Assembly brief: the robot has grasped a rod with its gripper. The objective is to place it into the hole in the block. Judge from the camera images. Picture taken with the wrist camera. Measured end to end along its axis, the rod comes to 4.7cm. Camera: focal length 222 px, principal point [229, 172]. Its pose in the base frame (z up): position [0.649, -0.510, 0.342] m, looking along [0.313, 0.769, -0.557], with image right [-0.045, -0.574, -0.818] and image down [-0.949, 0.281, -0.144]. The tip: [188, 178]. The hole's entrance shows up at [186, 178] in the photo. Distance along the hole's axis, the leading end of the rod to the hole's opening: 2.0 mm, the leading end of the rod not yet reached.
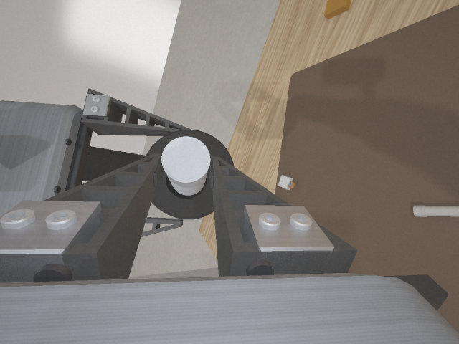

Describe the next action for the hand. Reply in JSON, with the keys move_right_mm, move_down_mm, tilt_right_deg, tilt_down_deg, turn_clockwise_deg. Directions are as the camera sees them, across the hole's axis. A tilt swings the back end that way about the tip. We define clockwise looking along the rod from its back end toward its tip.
{"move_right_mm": -1.2, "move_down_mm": -0.7, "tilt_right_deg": 0, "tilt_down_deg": 0, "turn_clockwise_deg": 0}
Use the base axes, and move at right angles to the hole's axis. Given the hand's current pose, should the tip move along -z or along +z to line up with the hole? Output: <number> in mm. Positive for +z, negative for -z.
+1.1
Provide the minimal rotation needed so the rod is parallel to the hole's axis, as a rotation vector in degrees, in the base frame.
[0, 0, 0]
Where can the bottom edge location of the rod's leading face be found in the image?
[187, 195]
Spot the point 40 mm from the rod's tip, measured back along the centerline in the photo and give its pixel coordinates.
[186, 163]
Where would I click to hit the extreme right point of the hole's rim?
[207, 178]
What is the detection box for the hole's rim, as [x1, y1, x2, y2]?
[165, 158, 207, 198]
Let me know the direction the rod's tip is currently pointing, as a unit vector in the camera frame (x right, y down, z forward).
[-0.16, 0.23, 0.96]
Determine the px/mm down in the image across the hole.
1.4
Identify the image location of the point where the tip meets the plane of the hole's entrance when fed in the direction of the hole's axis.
[188, 179]
